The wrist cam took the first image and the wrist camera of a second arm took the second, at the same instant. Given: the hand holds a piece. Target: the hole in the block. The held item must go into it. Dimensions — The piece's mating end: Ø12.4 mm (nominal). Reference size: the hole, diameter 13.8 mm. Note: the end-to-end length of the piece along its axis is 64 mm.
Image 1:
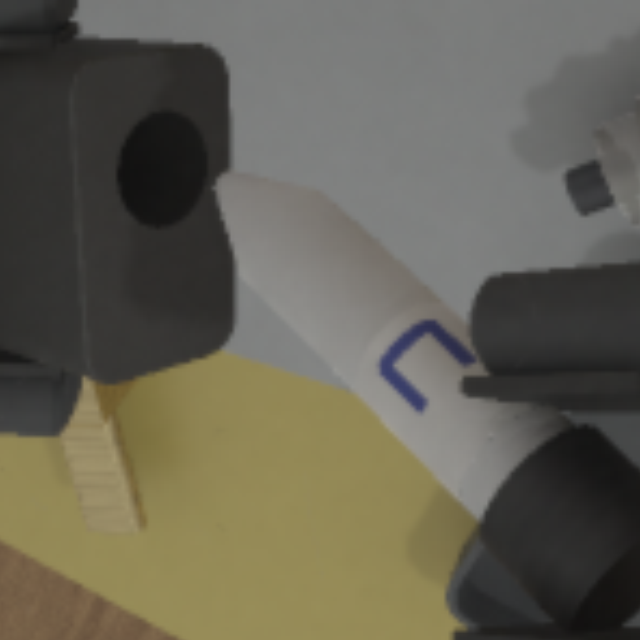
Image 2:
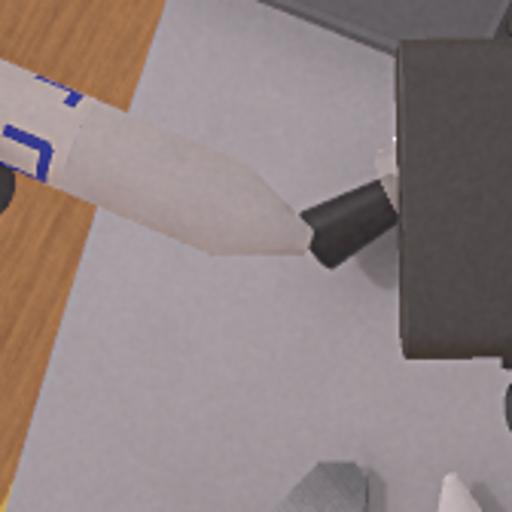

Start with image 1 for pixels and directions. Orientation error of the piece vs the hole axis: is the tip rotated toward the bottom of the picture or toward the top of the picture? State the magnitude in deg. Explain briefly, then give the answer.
Tip at (226, 182)
50 mm back along its center line: (531, 477)
If it were straight, that would be at (620, 259)
The difference has a component of 235.2 px toward the bottom of the picture
At about 11.27 px/mm, that's 235.2 / 11.27 = 20.9 mm
Its tail end leans asin(20.9 / 50) = 25° that way, so its tip points toward the top of the picture
Answer: 25° up

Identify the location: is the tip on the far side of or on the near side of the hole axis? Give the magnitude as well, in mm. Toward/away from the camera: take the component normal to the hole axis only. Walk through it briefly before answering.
Image 1: tip at (226, 182), hole at (163, 169)
Image 2: tip at (309, 242), hole at (400, 241)
Let g be the gap along the axis, d the offset away from image 1's camera, and s the offset downward in image 1
s ≈ 0.3 mm
In image 1 it looks 7.0 mm out along the axis: 0.66 g + 0.75 d = 7.0
In image 2 it looks 11.5 mm out along the axis: 1.0 g + 0.03 d - 0.01 s = 11.5
Solving: g = 11.5 mm, d = -0.8 mm
Answer: 0.8 mm to the near side

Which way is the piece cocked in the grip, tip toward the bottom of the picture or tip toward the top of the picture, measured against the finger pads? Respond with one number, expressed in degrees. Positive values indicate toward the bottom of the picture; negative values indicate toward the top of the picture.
-39

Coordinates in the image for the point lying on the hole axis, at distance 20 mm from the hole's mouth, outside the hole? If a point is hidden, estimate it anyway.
(287, 190)

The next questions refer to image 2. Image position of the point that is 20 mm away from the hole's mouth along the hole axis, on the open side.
(243, 243)

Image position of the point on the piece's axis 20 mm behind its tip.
(163, 181)

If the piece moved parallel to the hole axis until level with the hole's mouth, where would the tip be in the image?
(400, 241)

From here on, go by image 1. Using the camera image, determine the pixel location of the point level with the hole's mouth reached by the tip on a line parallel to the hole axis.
(158, 171)

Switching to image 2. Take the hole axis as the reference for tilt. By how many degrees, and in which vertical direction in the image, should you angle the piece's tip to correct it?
24° up

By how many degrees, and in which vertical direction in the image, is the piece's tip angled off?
24° down
